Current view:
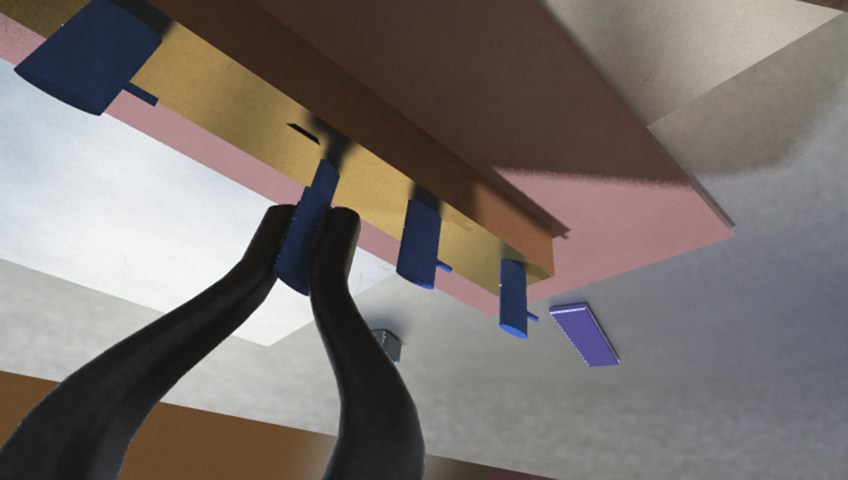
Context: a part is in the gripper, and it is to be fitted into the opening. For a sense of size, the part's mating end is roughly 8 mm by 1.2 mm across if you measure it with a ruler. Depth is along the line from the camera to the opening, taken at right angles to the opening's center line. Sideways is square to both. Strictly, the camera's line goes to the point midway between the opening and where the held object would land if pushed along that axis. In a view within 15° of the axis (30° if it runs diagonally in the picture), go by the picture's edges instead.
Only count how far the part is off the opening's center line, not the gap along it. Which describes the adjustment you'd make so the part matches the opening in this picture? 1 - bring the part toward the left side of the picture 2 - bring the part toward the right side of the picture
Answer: 1
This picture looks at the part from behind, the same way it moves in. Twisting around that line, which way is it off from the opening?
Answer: Clockwise.
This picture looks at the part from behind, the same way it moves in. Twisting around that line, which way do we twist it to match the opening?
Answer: Counterclockwise.
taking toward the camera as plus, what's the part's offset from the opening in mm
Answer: -7.9 mm
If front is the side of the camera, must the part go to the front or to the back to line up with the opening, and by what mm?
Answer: To the front, 7.9 mm.
